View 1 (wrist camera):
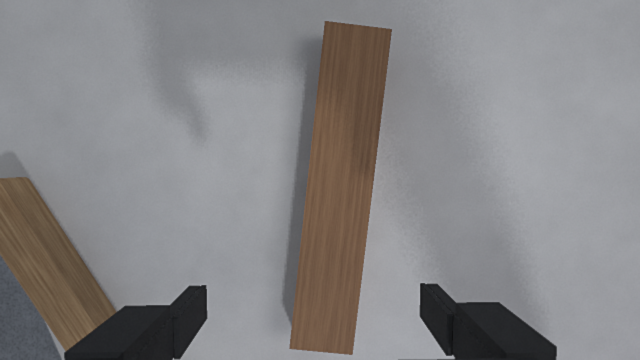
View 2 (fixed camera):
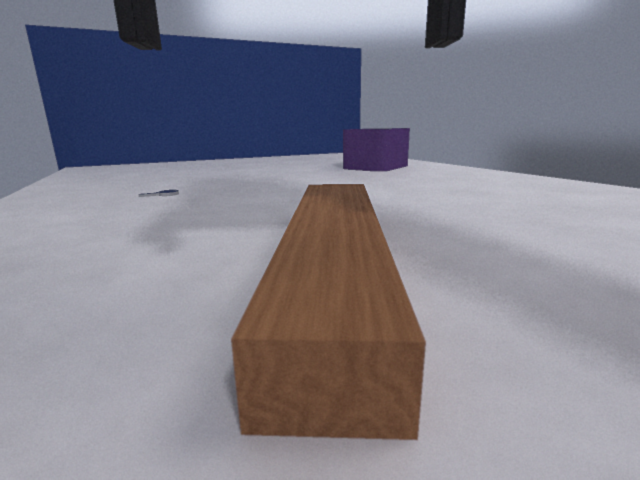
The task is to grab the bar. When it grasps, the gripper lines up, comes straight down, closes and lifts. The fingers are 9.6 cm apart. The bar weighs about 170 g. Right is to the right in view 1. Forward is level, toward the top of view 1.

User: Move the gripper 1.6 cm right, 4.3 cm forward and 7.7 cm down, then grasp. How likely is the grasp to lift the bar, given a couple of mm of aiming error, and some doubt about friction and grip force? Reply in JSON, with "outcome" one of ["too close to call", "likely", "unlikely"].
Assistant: {"outcome": "likely"}

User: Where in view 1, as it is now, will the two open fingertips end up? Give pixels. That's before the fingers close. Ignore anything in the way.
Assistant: (267, 190) and (407, 189)

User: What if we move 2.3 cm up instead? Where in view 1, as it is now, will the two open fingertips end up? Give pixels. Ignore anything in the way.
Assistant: (187, 328) and (439, 325)

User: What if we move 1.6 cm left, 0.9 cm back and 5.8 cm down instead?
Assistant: (212, 274) and (363, 273)
